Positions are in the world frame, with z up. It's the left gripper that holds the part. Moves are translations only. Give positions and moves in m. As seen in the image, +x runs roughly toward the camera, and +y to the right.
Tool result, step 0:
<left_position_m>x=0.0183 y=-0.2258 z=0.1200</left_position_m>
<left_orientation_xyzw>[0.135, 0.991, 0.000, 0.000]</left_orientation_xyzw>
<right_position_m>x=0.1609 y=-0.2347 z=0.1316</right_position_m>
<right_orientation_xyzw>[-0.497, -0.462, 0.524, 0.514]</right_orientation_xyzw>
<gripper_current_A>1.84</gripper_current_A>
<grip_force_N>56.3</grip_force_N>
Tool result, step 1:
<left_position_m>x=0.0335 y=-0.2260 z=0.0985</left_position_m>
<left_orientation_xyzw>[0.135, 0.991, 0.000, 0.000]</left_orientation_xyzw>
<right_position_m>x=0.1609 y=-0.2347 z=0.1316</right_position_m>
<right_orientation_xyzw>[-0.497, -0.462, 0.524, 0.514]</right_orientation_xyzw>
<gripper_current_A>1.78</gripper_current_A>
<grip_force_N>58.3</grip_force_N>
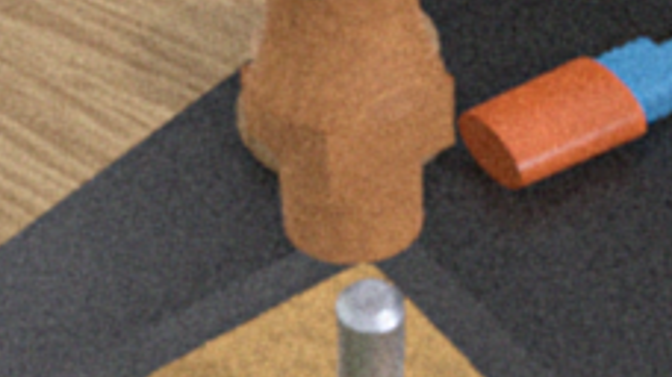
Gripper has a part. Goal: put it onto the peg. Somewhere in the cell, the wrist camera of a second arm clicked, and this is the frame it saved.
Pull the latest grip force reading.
58.3 N
